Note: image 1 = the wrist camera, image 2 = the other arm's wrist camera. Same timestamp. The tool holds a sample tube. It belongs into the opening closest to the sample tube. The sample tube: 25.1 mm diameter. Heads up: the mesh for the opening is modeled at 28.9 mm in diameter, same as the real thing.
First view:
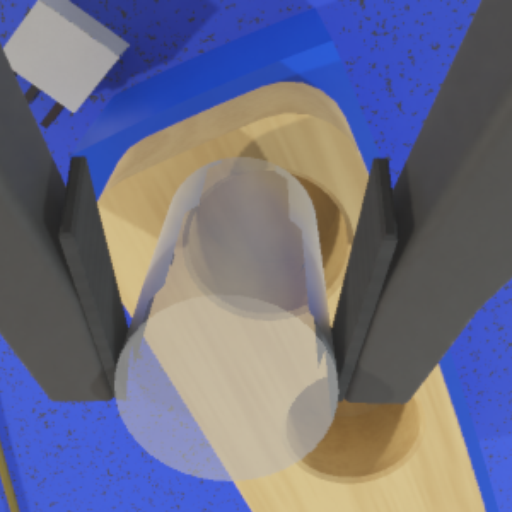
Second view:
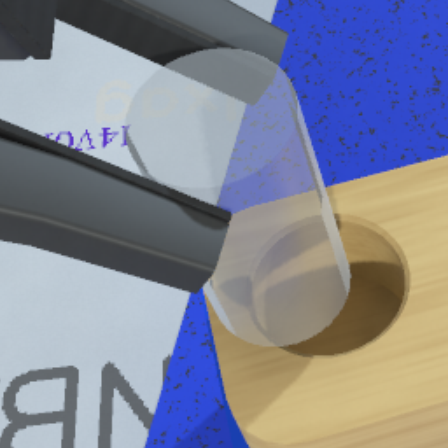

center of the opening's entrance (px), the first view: (268, 247)
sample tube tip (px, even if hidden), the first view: (241, 225)
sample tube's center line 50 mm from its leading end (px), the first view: (226, 384)
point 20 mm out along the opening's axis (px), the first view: (268, 299)
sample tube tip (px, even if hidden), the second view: (282, 286)
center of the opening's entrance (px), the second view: (327, 283)
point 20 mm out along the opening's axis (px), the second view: (312, 227)
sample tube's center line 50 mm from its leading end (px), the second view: (215, 124)
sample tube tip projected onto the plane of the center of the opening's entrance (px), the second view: (287, 301)
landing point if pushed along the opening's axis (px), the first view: (242, 212)

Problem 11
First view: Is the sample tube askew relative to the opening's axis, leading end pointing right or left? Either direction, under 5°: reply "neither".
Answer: neither

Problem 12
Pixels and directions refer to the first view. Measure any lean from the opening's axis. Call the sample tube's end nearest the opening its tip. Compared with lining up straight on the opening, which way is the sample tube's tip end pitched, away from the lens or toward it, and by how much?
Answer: Away from the lens, 1.8°

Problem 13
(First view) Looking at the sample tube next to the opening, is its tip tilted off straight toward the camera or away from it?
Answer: Its tip is tilted off away from the camera.

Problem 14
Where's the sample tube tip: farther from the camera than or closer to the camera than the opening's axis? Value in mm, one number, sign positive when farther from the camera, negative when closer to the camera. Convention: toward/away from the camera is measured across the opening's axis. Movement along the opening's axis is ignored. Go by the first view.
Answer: -6.6

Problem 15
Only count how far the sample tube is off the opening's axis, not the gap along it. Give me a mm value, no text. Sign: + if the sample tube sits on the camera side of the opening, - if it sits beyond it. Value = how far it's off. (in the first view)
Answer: 6.6
